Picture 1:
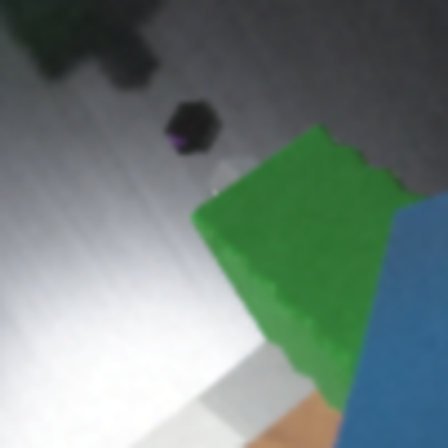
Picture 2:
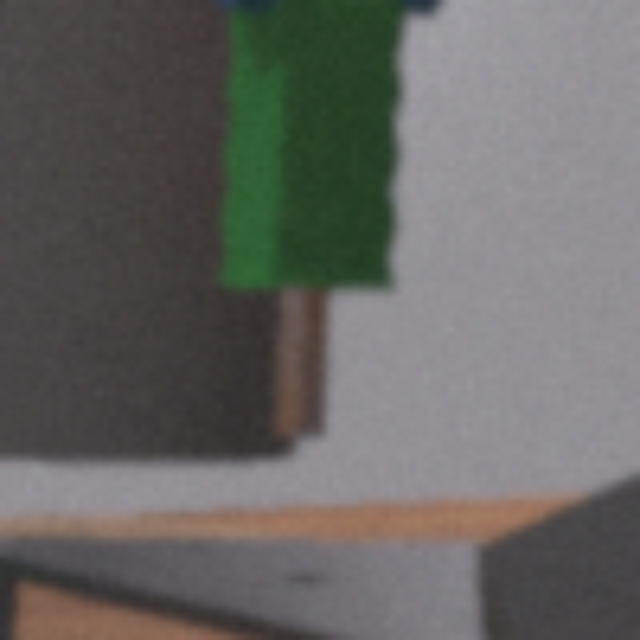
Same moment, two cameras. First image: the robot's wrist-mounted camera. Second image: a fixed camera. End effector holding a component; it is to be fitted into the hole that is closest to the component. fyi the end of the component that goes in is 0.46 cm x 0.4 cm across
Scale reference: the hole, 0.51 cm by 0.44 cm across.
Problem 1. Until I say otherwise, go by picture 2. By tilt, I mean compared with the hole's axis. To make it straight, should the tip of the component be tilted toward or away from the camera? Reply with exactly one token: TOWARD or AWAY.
AWAY
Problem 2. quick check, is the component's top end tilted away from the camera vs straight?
yes
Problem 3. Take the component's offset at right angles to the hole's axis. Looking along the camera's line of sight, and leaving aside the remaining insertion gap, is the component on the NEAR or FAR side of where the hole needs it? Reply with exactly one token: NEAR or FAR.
FAR
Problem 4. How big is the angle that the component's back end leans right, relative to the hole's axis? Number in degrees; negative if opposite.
-1
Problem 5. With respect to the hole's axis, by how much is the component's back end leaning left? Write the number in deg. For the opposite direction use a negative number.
+1
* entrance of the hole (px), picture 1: [194, 127]
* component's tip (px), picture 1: [234, 182]
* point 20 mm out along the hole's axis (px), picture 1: [289, 192]
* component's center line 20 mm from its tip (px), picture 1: [337, 269]
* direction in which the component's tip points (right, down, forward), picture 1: [-0.49, -0.15, 0.86]
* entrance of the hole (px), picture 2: [306, 579]
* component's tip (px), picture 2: [300, 436]
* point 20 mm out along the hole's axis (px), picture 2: [320, 344]
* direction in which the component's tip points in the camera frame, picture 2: [-0.03, 1.00, 0.08]
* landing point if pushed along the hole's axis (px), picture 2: [292, 577]
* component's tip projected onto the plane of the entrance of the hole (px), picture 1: [181, 144]
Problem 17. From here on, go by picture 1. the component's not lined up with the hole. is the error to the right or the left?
to the left
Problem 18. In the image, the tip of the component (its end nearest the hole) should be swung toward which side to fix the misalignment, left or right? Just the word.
left
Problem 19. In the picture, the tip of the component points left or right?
right
